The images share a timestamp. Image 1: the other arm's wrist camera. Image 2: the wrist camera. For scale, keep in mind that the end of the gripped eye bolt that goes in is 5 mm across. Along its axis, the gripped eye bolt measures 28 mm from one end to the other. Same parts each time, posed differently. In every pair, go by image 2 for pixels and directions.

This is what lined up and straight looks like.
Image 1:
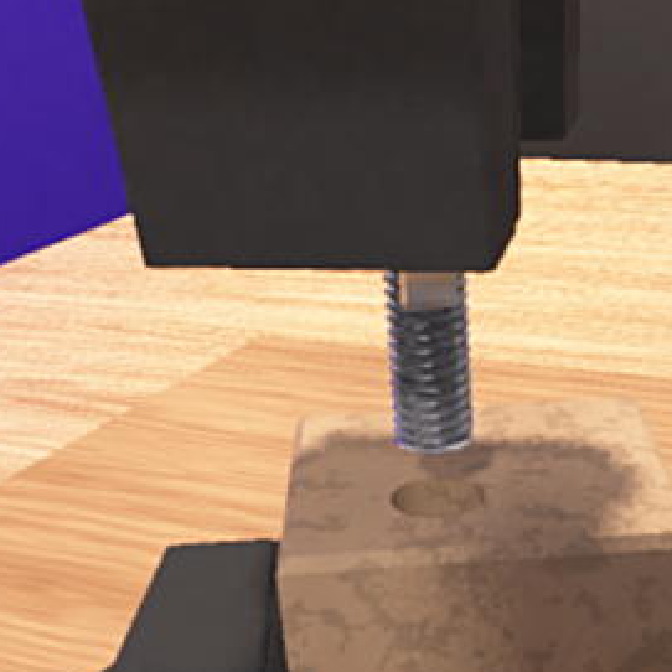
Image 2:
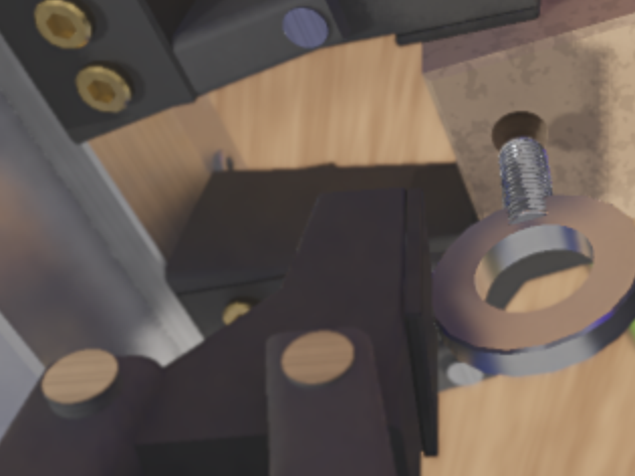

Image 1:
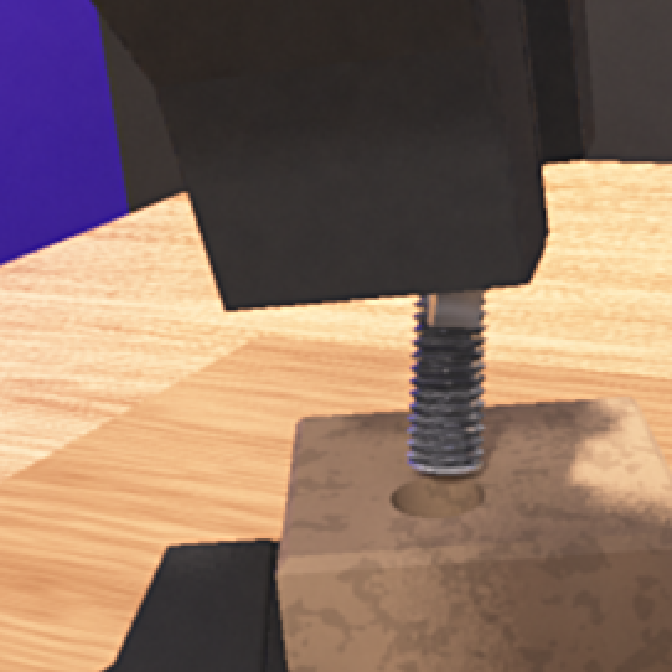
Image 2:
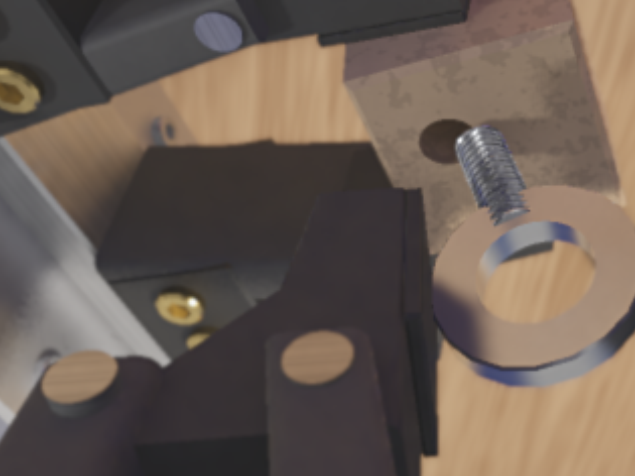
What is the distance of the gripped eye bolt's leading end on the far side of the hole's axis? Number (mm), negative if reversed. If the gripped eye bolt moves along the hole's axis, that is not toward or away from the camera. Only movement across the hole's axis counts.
0
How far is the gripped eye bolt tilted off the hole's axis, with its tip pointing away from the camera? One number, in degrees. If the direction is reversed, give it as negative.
-2
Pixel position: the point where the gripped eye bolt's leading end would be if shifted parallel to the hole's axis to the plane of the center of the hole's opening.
[478, 139]

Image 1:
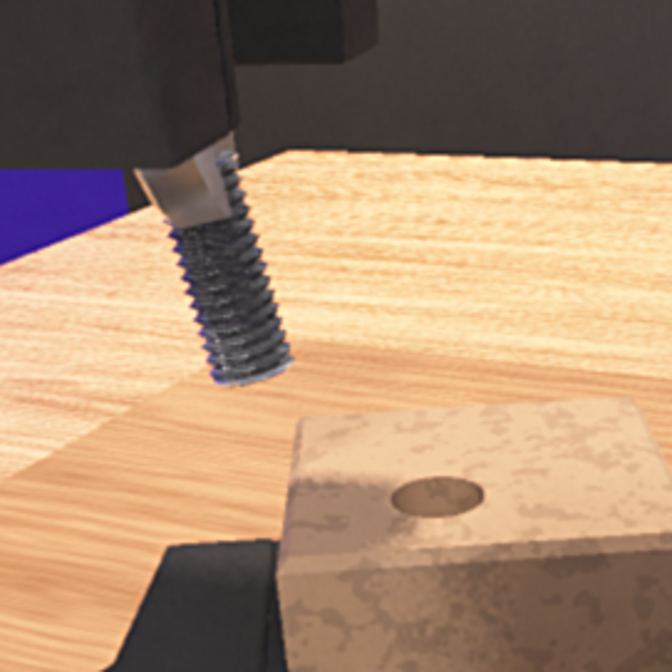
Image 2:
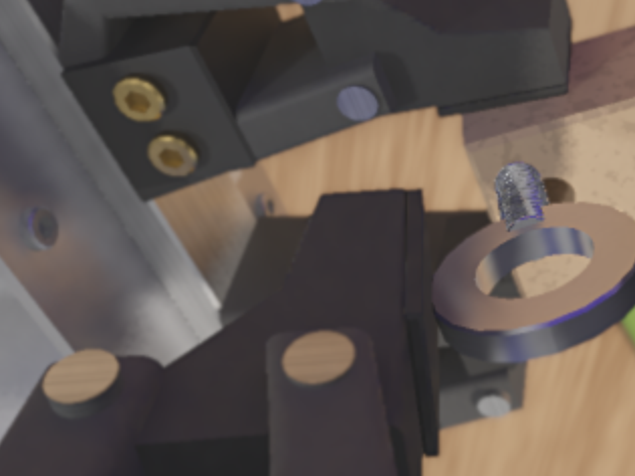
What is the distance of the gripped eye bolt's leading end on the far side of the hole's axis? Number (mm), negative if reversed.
-10
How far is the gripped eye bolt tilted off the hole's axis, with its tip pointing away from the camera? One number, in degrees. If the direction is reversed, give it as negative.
10
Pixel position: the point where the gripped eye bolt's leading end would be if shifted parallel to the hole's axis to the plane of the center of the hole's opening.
[512, 131]

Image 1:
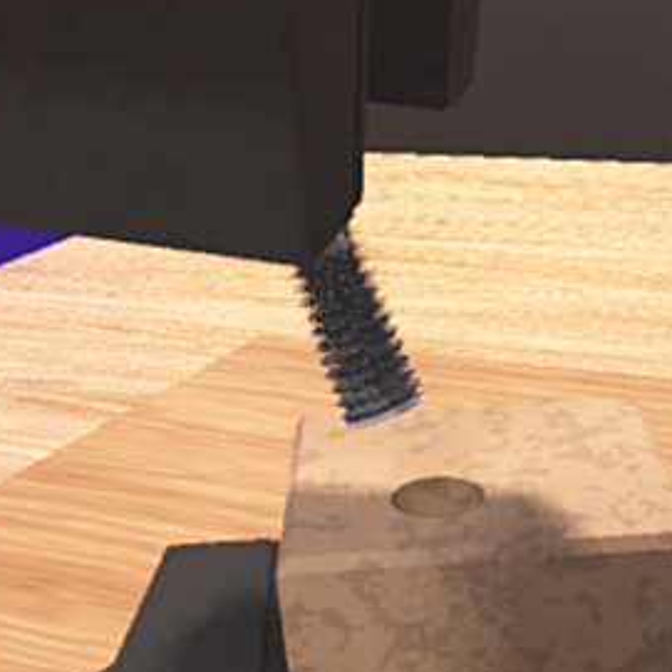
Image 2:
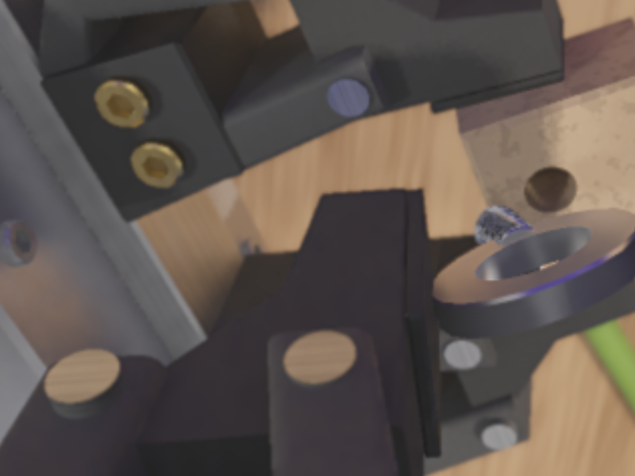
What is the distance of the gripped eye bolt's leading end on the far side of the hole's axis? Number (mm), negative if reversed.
-2
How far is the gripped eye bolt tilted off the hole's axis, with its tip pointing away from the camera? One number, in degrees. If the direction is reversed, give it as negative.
19
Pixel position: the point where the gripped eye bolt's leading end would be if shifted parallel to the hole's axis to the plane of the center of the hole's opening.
[490, 187]

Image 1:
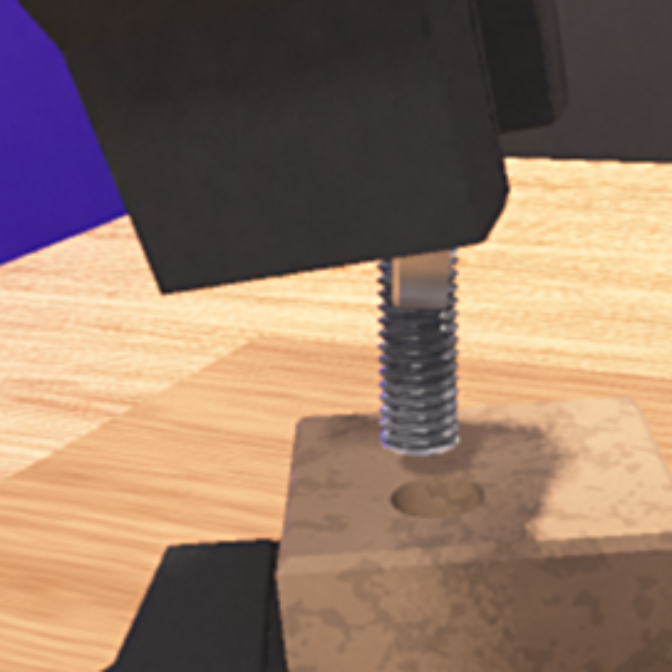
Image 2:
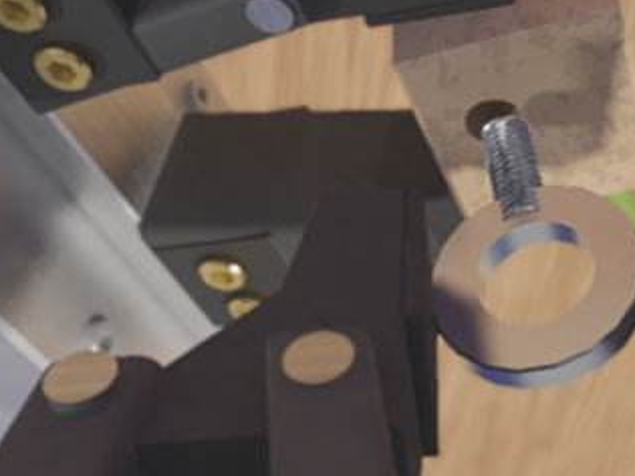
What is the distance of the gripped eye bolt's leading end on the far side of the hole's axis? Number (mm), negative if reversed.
-1
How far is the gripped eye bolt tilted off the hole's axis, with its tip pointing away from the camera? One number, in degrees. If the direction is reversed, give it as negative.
-2
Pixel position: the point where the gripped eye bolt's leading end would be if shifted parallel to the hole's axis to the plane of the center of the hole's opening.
[503, 111]
